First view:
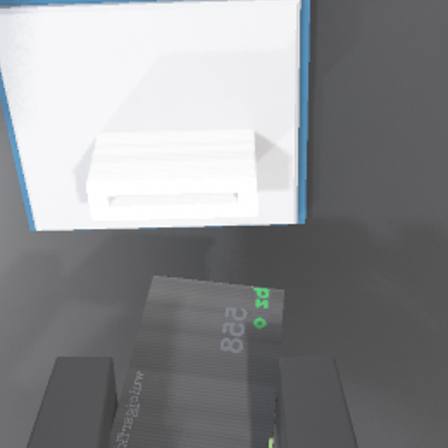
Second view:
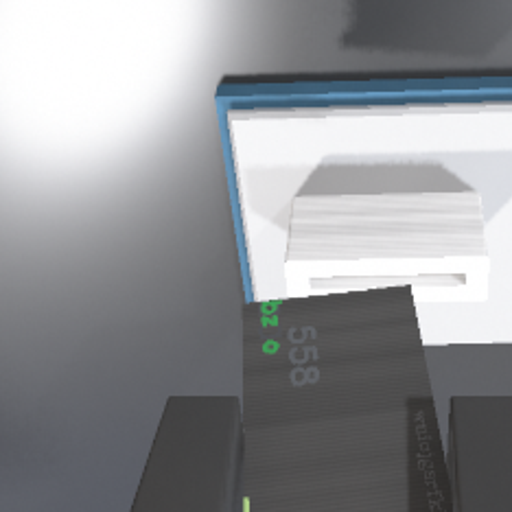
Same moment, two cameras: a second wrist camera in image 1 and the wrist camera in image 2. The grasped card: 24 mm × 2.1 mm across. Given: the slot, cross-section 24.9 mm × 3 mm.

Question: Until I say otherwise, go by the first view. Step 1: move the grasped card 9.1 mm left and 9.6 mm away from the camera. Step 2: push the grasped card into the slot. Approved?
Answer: Not yet. That move goes the wrong way. Tilt the grasped card's rear end 8° right, pivoting on its leading end. Roll it 2° counterclockwise, as seen from its rear end. Shift the grasped card 9.1 mm left and 9.6 mm towards the camera. Then guide it straight in.
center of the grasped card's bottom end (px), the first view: [218, 285]
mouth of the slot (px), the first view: [172, 199]
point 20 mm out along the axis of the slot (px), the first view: [165, 288]
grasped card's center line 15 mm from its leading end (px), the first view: [205, 360]
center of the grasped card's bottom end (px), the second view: [327, 297]
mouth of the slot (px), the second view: [387, 281]
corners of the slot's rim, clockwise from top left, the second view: [308, 276], [466, 272], [466, 285], [309, 289]
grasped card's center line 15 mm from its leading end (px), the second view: [337, 395]
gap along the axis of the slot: 11.4 mm
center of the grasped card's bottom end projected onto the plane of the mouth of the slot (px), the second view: [331, 236]
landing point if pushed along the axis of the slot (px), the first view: [218, 237]

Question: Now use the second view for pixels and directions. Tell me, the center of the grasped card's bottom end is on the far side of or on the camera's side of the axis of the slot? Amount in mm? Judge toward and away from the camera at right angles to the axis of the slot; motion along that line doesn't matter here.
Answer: 9.8 mm to the camera's side

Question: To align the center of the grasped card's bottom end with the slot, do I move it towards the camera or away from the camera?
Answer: away
